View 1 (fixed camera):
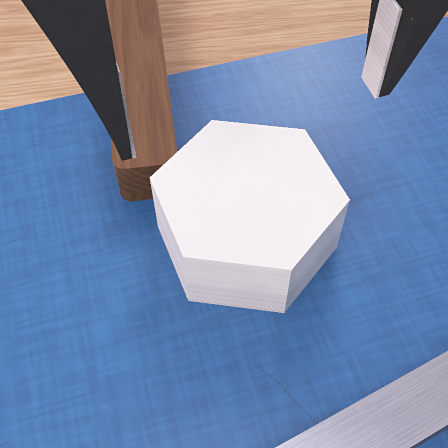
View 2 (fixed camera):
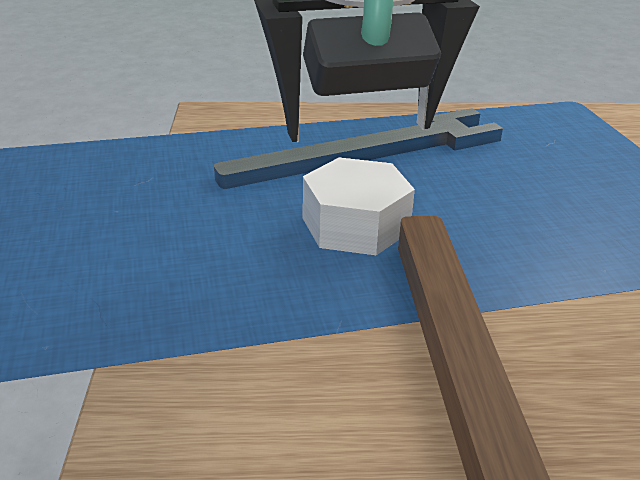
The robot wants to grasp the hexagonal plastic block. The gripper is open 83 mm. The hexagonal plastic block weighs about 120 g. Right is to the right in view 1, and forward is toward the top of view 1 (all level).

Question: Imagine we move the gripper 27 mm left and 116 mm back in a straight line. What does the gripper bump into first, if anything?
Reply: Nothing
